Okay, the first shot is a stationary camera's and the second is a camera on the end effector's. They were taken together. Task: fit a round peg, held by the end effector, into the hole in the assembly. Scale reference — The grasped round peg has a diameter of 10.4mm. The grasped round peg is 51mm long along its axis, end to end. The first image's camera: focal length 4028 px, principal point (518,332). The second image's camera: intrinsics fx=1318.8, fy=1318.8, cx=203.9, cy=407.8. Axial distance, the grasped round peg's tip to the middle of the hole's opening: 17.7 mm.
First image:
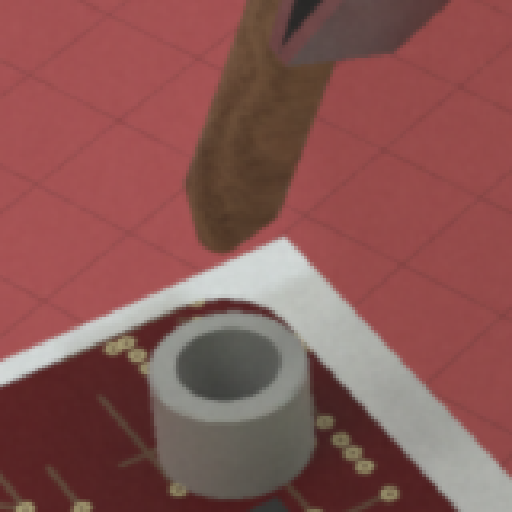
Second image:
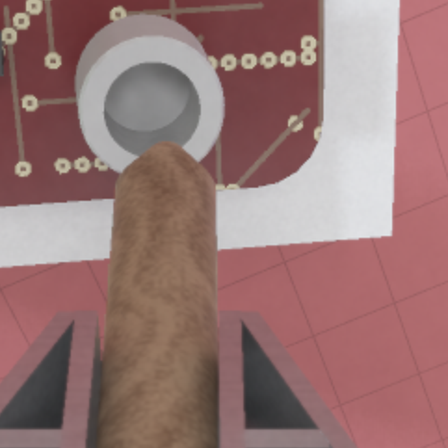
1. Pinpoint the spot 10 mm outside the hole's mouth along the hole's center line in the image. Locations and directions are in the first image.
(221,295)
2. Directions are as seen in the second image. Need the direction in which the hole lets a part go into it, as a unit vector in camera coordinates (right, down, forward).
[-0.12, -0.48, 0.87]
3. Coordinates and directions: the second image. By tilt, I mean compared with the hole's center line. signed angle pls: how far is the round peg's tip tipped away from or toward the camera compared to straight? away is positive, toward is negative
-16°
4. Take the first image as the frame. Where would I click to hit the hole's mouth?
(228,364)
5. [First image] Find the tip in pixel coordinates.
(216,240)
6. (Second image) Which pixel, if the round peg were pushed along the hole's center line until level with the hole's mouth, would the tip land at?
(152,110)
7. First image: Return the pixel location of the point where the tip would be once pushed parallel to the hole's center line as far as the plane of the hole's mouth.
(228,364)
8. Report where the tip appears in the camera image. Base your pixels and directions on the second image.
(166,157)
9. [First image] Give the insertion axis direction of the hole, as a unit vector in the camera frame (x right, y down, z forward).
[0.02, 0.73, 0.68]
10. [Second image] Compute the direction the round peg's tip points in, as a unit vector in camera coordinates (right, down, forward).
[0.00, -0.73, 0.68]
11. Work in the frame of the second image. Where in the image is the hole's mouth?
(152,110)
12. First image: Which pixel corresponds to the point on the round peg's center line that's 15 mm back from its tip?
(256,129)
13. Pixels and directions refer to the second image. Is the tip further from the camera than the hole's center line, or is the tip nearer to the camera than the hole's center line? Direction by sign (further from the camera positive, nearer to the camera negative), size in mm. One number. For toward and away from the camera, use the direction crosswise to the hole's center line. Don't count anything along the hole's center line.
0.0
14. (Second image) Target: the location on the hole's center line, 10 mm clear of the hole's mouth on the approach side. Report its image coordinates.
(160,136)
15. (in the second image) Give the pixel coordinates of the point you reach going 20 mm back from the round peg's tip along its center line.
(162,285)
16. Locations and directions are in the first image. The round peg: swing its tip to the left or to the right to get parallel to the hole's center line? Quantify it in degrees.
Right, 20 deg
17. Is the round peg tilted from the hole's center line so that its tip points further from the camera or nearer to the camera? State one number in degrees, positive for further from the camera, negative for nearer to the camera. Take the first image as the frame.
-2
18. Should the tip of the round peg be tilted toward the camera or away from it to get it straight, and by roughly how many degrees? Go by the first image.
Away from the camera, 2°
